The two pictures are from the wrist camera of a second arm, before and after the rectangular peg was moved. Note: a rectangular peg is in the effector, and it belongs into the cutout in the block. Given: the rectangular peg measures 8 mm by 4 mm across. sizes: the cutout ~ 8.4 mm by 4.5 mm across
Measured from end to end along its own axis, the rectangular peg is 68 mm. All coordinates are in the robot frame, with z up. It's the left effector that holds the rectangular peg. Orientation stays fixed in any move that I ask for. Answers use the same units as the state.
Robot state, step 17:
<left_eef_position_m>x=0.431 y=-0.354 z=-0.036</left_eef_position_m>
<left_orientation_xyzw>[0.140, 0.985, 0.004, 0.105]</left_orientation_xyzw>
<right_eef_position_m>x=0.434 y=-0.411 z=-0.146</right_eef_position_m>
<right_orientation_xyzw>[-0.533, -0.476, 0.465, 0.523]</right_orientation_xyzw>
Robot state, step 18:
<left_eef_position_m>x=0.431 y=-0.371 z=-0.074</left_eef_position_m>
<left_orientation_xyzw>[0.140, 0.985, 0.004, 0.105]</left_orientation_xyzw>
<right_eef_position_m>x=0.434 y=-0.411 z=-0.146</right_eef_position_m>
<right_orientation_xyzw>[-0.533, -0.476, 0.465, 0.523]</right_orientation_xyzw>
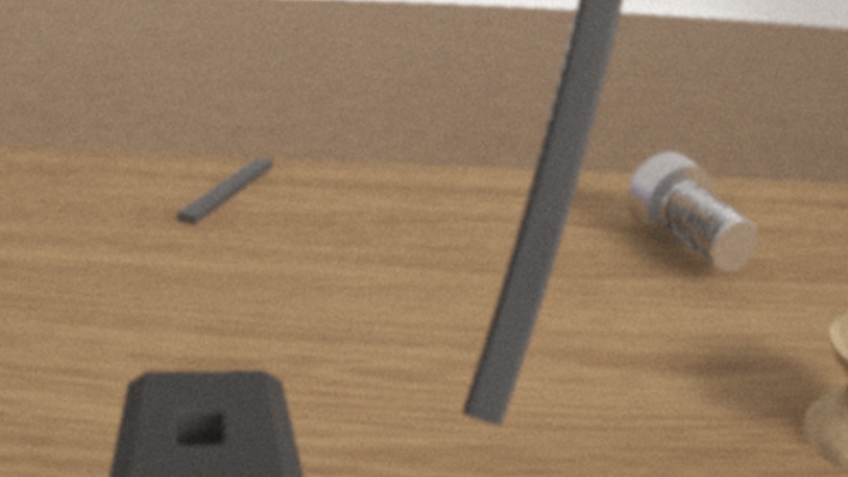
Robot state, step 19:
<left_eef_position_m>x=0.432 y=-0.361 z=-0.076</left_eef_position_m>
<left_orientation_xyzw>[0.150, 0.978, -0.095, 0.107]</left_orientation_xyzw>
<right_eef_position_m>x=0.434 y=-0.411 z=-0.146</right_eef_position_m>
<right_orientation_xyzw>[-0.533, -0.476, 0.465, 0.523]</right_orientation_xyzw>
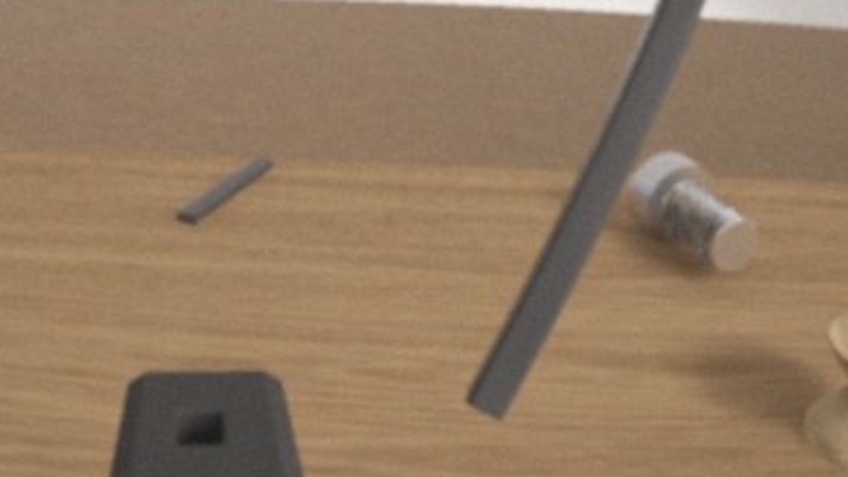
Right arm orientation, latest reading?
[-0.533, -0.476, 0.465, 0.523]

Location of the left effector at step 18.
x=0.431 y=-0.371 z=-0.074
